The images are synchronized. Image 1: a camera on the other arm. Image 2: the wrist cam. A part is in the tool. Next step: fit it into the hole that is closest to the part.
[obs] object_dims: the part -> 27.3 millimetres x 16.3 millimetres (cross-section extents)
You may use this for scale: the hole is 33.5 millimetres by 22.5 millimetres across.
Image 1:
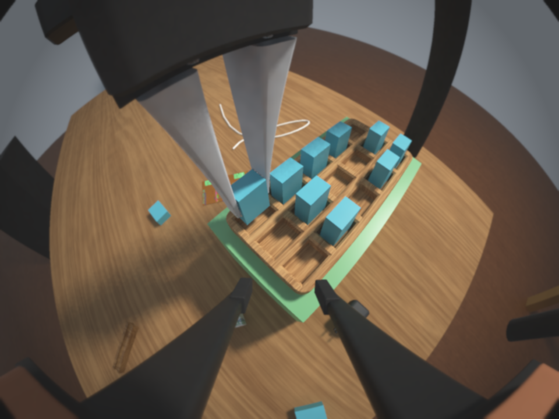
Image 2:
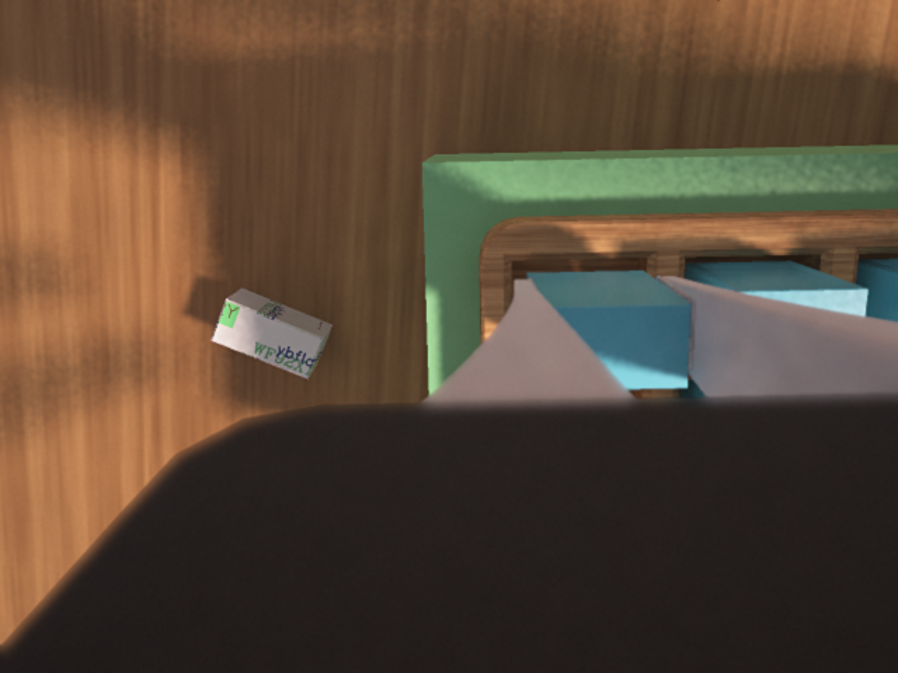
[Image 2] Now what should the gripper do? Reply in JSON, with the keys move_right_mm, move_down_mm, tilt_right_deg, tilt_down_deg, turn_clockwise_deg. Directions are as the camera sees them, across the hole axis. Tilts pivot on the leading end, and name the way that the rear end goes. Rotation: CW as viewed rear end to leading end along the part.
{"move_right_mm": 0.0, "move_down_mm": 1.4, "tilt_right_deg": 0, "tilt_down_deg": 0, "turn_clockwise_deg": 0}
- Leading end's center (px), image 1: (252, 209)
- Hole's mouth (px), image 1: (254, 214)
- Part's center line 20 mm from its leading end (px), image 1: (249, 197)
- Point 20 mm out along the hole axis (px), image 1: (251, 202)
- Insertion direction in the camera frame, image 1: [0.04, 0.50, 0.86]
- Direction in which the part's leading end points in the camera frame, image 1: [0.04, 0.50, 0.87]
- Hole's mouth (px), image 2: (579, 305)
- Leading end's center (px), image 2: (584, 305)
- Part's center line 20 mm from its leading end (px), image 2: (599, 325)
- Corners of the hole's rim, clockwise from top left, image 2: (511, 261), (649, 259), (646, 348), (512, 351)
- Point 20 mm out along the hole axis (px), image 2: (594, 325)
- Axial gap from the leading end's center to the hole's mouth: 6.4 mm
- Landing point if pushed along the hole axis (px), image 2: (580, 300)
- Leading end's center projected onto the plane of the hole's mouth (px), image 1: (253, 213)

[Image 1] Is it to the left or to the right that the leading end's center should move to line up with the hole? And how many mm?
0.6 mm right

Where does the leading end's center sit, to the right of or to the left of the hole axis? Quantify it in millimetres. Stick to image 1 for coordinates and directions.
0.6 mm left

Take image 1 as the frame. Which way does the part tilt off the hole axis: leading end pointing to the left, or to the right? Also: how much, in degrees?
0°
